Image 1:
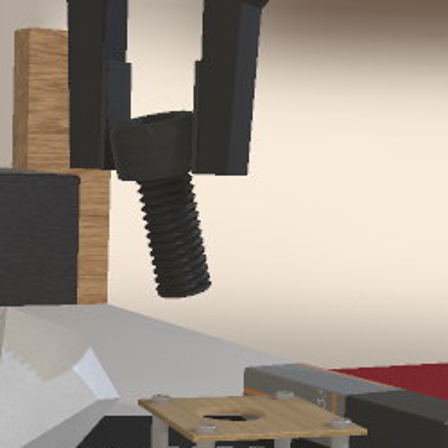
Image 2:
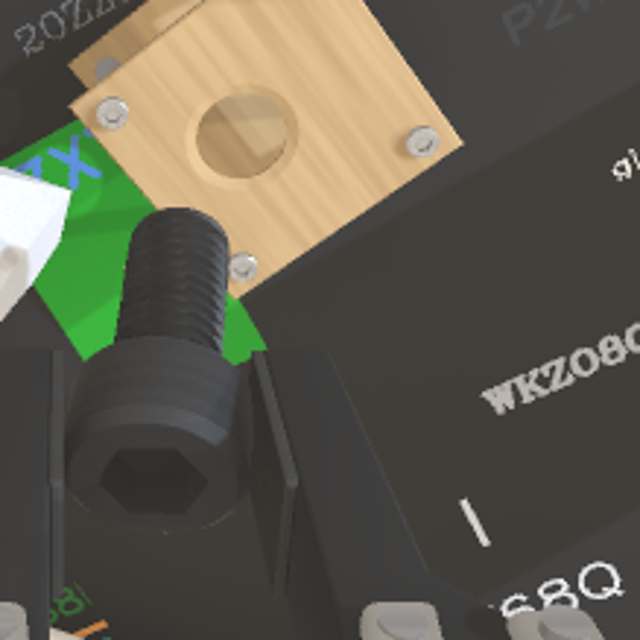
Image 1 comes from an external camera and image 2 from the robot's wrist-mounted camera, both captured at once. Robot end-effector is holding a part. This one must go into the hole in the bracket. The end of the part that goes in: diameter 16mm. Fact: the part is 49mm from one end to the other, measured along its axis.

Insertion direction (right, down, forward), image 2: [0.00, -0.49, 0.87]

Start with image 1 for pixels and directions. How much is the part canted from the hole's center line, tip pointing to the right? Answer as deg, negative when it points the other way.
+12

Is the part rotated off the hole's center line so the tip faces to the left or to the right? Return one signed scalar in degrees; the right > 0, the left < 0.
+12
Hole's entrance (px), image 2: (242,138)
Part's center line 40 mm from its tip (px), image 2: (158,432)
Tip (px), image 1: (184,290)
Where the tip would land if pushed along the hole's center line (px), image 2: (164,161)
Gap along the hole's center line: 34.6 mm

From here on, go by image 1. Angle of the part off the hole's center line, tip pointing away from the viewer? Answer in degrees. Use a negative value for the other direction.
+10

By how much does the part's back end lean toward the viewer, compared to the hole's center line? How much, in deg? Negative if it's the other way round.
+10

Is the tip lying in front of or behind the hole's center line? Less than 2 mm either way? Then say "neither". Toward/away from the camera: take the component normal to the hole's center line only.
neither
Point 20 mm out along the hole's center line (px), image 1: (233,343)
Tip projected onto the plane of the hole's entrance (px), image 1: (180,411)
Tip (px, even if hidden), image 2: (180,244)
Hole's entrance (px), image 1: (230,413)
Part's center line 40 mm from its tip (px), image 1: (158,150)
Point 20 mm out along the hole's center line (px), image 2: (257,181)

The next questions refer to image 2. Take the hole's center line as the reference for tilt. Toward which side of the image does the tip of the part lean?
Right

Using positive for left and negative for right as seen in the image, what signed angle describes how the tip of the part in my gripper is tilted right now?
-12°

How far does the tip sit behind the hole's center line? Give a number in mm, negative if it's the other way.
+0.3

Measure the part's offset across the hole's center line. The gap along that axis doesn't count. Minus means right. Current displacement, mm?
14.4 mm
